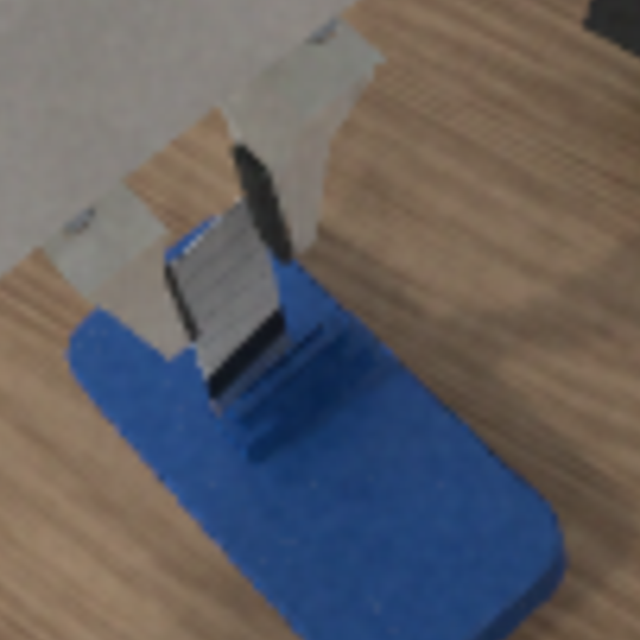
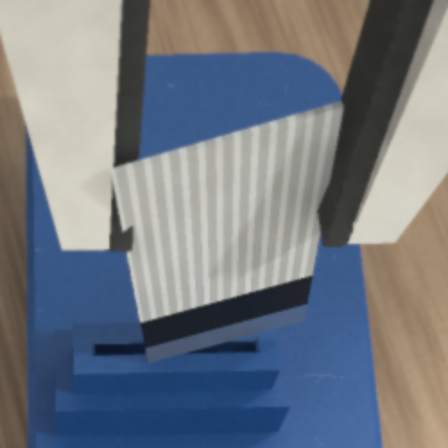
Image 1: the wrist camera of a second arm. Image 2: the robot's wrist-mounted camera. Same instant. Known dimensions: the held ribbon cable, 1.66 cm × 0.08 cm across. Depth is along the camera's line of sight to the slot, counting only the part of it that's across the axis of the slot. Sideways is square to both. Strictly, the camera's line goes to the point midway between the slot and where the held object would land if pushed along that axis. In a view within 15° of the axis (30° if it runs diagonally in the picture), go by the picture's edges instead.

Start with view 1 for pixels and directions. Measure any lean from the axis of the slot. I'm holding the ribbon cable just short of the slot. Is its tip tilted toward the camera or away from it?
Toward the camera.
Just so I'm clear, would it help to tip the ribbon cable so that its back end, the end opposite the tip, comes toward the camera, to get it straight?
Yes
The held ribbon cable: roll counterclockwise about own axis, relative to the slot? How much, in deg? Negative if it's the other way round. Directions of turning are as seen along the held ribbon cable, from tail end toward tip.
11
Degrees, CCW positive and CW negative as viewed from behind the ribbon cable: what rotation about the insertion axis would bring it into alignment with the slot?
-11°
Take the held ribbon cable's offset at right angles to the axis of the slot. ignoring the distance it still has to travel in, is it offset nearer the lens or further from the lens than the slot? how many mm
nearer the lens, 1.4 mm
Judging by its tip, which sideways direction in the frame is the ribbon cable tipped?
Left
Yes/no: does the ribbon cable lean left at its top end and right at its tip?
no
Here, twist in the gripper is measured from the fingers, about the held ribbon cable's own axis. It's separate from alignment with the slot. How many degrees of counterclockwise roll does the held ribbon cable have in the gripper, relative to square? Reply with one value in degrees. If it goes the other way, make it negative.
12
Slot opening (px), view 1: x=280, y=361
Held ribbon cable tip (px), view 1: x=253, y=378
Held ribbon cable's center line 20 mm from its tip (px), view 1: x=231, y=297
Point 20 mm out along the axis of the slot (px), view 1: x=250, y=298
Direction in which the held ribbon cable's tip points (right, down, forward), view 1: [-0.01, 0.65, 0.76]
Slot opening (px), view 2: x=175, y=346
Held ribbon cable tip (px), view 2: x=224, y=338
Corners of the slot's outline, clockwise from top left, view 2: x=94, y=343, x=255, y=339, x=256, y=350, x=95, y=353
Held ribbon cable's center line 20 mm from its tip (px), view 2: x=225, y=245
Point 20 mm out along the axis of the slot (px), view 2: x=197, y=240
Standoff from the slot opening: 0.15 cm
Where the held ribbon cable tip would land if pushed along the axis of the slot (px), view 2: x=222, y=345
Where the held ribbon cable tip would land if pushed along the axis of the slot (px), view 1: x=256, y=382
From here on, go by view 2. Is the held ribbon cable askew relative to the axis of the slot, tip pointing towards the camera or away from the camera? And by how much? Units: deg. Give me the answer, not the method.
6 deg away
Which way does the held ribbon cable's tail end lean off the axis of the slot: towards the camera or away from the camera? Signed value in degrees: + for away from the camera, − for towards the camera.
-6
